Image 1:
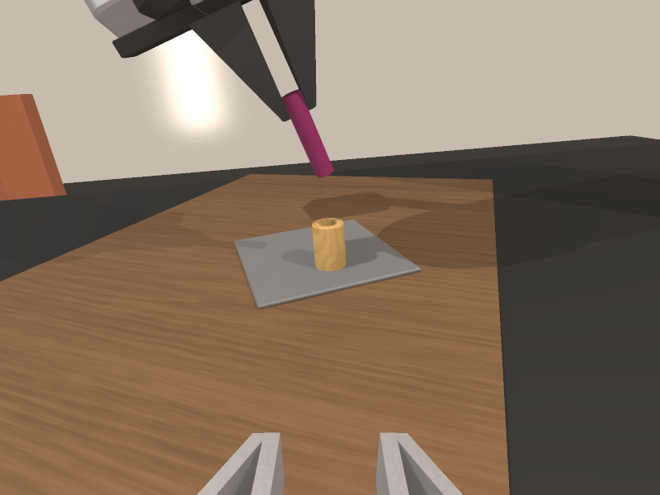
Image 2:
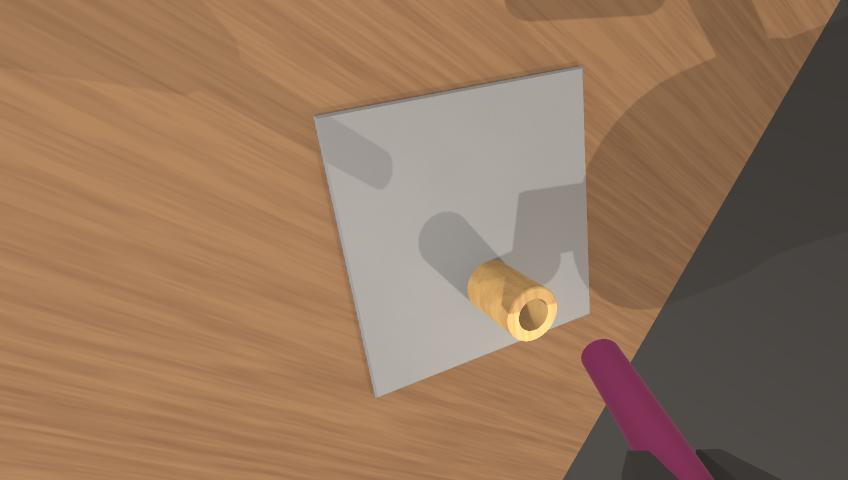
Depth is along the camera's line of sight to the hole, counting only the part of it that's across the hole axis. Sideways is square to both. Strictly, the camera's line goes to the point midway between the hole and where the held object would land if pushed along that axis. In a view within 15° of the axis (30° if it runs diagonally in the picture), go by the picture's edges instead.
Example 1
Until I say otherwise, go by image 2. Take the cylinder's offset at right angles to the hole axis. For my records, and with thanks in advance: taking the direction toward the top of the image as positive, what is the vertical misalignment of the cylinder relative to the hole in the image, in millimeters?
+1 mm
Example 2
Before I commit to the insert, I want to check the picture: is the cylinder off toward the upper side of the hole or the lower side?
It's off toward the upper side in the picture.
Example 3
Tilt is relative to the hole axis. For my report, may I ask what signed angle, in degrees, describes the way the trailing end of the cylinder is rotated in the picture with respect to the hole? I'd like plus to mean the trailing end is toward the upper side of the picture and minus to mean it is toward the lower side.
-17°
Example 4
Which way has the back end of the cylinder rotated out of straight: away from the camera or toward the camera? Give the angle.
Toward the camera, 13°
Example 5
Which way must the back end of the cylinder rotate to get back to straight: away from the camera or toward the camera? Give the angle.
Away from the camera, 13°
